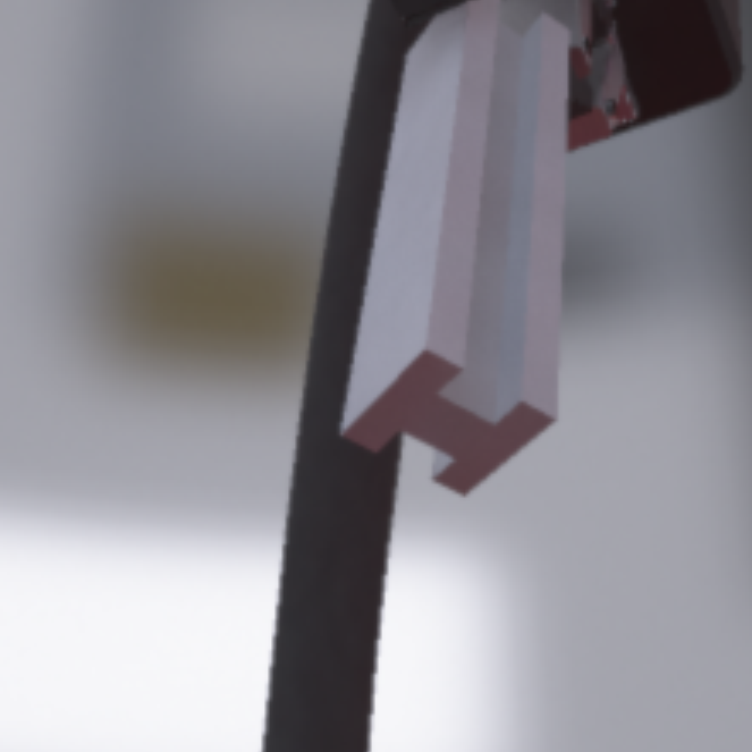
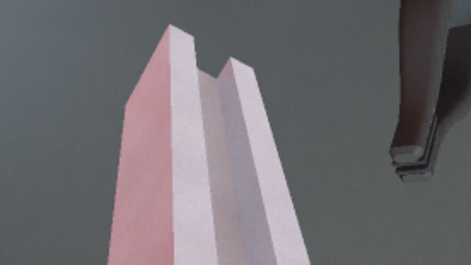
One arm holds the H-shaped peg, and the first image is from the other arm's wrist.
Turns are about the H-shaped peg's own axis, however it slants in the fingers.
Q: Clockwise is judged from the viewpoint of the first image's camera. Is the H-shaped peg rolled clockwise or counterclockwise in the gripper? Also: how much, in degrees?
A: 29° counterclockwise

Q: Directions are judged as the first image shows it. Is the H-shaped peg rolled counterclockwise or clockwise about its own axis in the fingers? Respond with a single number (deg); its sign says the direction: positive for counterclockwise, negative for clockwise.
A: 29

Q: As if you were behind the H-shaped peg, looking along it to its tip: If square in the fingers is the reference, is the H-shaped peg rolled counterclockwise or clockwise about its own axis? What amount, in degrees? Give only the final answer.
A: 29° clockwise
